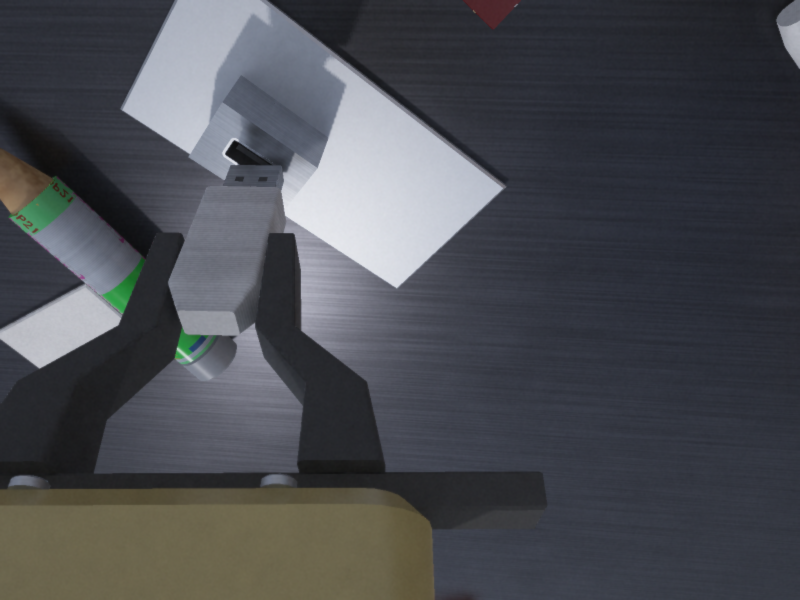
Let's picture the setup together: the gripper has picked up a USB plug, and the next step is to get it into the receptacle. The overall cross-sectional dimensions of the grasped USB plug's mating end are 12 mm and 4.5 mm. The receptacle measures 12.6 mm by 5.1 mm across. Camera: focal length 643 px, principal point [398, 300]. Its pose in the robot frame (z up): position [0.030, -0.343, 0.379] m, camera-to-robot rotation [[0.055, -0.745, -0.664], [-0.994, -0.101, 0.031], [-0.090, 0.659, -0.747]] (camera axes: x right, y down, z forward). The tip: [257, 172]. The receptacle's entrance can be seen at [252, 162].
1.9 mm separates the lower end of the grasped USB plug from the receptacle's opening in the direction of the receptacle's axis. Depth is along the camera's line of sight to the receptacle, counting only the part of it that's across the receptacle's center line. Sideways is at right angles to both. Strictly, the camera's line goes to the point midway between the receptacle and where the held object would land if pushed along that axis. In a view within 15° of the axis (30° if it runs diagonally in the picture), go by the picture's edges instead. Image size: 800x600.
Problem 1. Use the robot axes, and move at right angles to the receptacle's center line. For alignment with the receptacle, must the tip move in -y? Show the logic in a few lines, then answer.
Move right ≈ -2.0 mm, along [-0.46, -0.89, 0.00]
Move away from the camera ≈ -0.6 mm, along [-0.89, 0.46, 0.00]
y: -2.0 × -0.89 + -0.6 × 0.46 = 1.5 mm
So: No
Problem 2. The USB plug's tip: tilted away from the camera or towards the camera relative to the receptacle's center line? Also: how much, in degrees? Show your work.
Tip at [257, 172]
30 mm back along its center line: [229, 259]
If it were straight, that would be at [219, 250]
The difference has a component of 4.0 px away from the camera
At about 3.72 px/mm, that's 4.0 / 3.72 = 1.1 mm
Its back end leans asin(1.1 / 30) = 2° that way, so its tip points towards the camera
So: Towards, 2°
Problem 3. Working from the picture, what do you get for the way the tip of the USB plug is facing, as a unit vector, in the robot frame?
[0.07, 0.06, -1.00]
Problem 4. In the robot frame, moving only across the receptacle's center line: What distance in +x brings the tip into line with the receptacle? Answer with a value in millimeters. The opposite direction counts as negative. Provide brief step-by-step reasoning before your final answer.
Move right ≈ -2.0 mm, along [-0.46, -0.89, 0.00]
Move away from the camera ≈ -0.6 mm, along [-0.89, 0.46, 0.00]
x: -2.0 × -0.46 + -0.6 × -0.89 = 1.5 mm
So: 1.5
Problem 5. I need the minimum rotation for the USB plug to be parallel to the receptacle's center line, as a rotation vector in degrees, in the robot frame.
[-3, 4, 0]
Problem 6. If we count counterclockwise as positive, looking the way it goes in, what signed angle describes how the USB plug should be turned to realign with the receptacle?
-38°
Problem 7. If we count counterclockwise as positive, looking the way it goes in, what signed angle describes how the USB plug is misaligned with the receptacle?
38°
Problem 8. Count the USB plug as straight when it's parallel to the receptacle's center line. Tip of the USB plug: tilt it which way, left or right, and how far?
5° to the right
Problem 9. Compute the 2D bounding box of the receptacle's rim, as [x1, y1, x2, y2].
[223, 138, 281, 185]
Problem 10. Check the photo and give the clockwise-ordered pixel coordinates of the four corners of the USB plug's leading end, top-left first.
[230, 164], [281, 165], [284, 181], [233, 180]
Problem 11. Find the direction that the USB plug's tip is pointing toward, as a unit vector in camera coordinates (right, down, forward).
[0.03, -0.72, 0.70]
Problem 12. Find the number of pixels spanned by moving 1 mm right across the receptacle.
4.5
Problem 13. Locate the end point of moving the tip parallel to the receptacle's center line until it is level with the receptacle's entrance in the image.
[259, 168]
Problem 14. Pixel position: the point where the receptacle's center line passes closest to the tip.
[250, 166]
